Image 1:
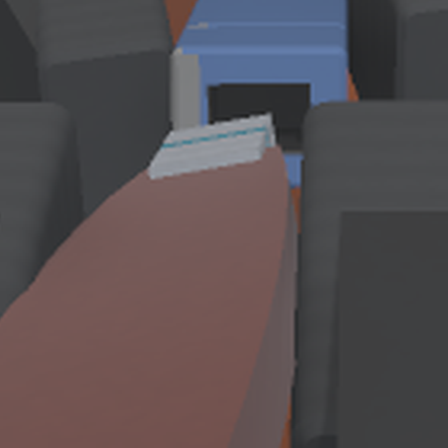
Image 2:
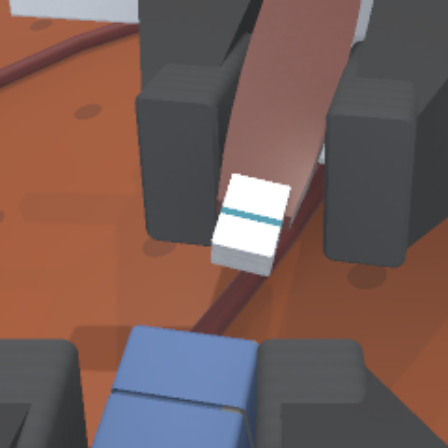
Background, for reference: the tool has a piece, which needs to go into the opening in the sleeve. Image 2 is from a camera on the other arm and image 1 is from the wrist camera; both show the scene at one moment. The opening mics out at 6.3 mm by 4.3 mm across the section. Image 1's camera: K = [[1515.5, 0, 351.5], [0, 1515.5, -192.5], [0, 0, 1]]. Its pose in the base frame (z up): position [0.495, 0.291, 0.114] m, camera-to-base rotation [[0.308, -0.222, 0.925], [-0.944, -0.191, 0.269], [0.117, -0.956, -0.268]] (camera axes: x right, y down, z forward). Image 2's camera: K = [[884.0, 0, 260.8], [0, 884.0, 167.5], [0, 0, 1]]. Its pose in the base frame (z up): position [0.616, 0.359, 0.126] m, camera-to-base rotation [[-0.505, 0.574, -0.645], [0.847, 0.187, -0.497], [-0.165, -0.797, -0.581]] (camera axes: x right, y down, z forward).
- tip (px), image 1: (227, 154)
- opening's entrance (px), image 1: (259, 119)
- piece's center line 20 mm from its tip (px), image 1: (177, 270)
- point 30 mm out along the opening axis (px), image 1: (219, 313)
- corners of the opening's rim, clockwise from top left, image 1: (209, 86), (308, 86), (308, 151), (210, 152)
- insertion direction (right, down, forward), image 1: [0.00, -0.08, 1.00]
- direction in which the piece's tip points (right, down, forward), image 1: [0.03, -0.03, 1.00]
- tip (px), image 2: (240, 260)
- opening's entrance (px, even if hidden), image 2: (203, 357)
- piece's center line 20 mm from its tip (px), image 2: (285, 104)
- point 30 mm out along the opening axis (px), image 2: (269, 116)
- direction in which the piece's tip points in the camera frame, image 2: [-0.22, 0.78, -0.59]
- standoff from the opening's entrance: 10.1 mm
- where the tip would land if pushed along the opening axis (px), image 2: (215, 354)
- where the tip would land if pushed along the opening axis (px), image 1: (239, 105)
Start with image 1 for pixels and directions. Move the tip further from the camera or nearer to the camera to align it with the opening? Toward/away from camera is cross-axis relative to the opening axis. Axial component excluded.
further
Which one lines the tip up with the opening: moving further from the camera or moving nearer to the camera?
further
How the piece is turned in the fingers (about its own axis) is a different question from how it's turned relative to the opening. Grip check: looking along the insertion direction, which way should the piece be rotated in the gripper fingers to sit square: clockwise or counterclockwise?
Clockwise
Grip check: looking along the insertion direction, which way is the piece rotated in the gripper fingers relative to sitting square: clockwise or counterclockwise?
Counterclockwise
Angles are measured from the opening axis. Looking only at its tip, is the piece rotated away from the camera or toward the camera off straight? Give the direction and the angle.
Away from the camera, 3°
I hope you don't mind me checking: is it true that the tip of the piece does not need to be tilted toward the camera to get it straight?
No
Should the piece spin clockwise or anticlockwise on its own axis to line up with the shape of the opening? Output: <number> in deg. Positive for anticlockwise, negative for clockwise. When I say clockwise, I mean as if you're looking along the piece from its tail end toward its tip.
-10
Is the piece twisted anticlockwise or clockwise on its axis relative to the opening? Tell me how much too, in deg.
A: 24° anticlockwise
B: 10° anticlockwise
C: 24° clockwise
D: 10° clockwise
B
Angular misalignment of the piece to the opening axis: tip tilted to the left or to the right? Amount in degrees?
2° right
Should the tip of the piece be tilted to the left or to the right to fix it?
The tip should be tilted to the left.
